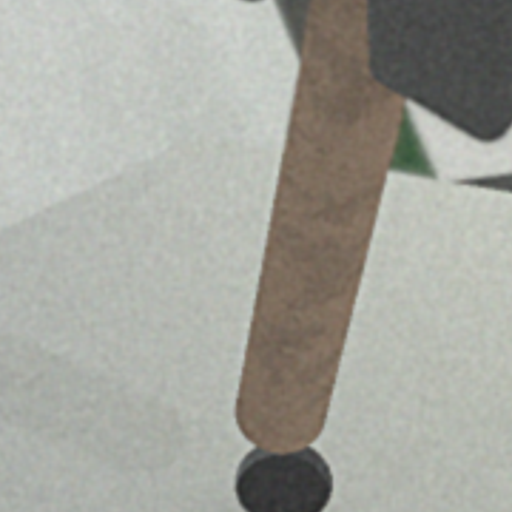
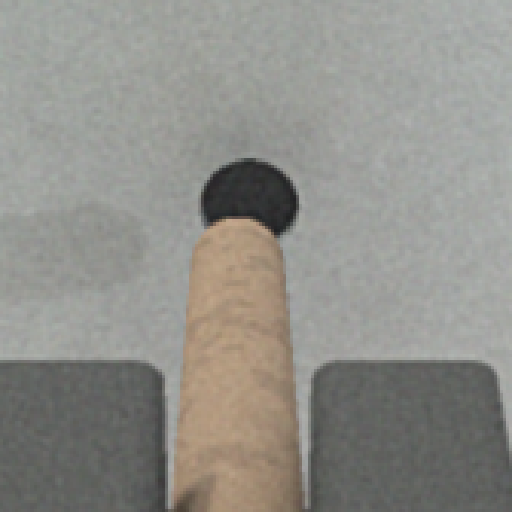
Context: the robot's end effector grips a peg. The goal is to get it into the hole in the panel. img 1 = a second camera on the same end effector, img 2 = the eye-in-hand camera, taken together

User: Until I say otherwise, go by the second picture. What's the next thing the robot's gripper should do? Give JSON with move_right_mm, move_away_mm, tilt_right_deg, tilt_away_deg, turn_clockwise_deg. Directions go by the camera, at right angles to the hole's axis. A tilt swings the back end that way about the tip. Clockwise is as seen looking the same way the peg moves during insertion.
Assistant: {"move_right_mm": 0.6, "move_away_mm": -1.1, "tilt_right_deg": -1, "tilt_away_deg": 3, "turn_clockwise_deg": 0}
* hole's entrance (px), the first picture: [283, 482]
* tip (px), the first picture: [280, 413]
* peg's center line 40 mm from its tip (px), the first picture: [348, 106]
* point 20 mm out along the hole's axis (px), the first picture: [300, 364]
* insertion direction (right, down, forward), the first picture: [-0.16, 0.67, 0.72]
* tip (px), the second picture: [237, 264]
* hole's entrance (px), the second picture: [249, 207]
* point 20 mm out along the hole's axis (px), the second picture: [244, 280]
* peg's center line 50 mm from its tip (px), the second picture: [237, 493]
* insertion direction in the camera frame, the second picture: [0.03, -0.38, 0.93]
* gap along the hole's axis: 13 mm
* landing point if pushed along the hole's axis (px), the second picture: [241, 218]
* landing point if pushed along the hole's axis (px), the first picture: [271, 486]
